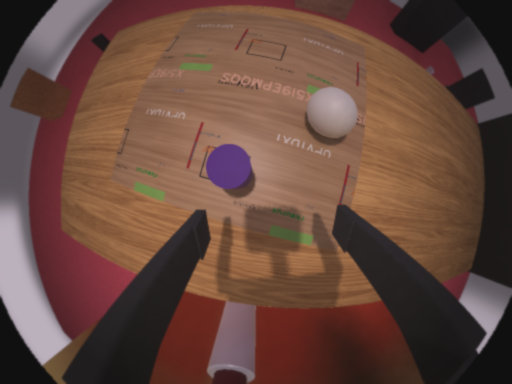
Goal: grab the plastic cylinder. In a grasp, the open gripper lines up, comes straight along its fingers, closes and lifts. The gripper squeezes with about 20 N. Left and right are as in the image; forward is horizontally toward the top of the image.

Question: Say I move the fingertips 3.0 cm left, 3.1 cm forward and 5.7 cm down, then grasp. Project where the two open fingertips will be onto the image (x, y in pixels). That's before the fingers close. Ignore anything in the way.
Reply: [195, 182] and [280, 180]

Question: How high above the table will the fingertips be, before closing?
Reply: 3.2 cm

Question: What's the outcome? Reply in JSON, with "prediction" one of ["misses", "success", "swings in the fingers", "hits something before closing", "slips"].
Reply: {"prediction": "success"}
